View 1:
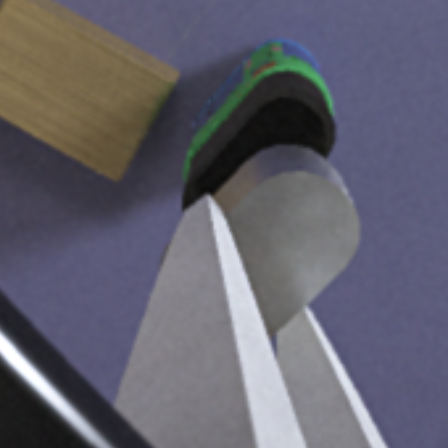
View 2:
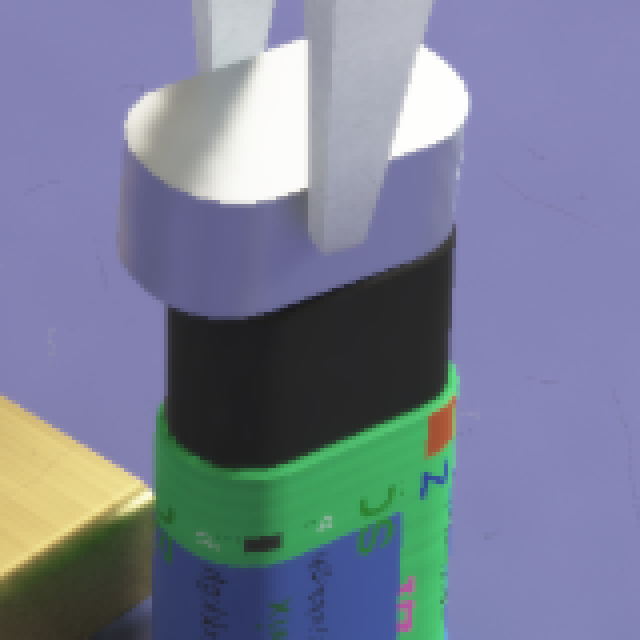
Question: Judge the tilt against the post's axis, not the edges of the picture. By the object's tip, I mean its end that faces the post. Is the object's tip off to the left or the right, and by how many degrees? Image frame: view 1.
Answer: The left, 3.4°

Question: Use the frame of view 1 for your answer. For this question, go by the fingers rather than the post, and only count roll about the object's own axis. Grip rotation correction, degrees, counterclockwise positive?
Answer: -7.9°

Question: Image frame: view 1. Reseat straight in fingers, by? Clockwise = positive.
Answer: +7.9°

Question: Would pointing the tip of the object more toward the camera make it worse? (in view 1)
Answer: Yes

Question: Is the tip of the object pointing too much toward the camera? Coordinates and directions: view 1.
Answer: Yes

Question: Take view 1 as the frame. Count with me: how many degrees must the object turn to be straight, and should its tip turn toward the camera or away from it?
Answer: 2.8 degrees, away from the camera.

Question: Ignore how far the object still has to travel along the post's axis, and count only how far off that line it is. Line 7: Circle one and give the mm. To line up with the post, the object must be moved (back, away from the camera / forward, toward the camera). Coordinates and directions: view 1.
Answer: Forward, toward the camera, 11 mm

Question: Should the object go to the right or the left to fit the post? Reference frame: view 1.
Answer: It should go to the right.

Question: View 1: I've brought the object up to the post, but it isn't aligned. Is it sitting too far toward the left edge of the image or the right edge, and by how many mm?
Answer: The left edge, 1 mm

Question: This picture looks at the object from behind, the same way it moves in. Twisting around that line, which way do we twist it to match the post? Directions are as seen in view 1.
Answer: Counterclockwise.
